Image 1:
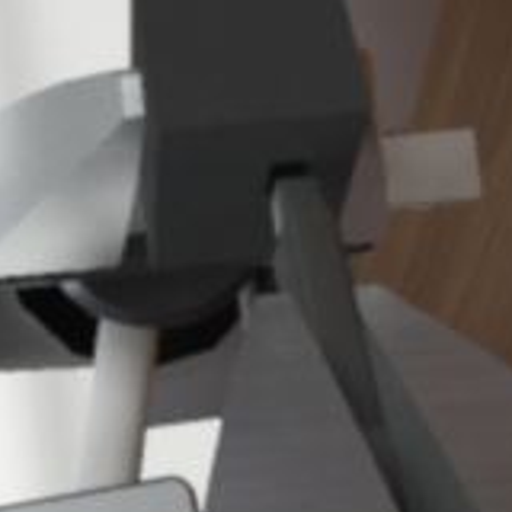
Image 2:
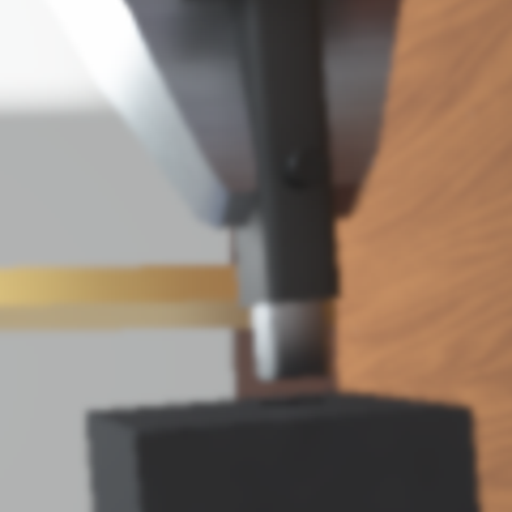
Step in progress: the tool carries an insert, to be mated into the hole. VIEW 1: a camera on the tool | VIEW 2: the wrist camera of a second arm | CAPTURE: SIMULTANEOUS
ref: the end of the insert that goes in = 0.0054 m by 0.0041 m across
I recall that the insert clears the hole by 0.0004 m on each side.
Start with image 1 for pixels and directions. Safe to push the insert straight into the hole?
Yes. It's lined up and straight, so push it straight in.
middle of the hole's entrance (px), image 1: (290, 177)
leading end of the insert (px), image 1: (294, 191)
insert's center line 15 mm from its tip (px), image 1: (322, 328)
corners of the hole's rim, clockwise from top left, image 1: (269, 163), (318, 158), (310, 191), (263, 196)
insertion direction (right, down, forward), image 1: [-0.07, -0.84, 0.53]
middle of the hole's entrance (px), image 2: (296, 401)
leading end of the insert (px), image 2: (294, 377)
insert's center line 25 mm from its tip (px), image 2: (267, 21)
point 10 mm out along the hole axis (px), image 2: (285, 259)
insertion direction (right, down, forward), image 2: [0.08, 1.00, 0.02]
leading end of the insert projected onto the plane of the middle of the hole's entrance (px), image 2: (296, 401)
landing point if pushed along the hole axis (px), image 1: (291, 177)
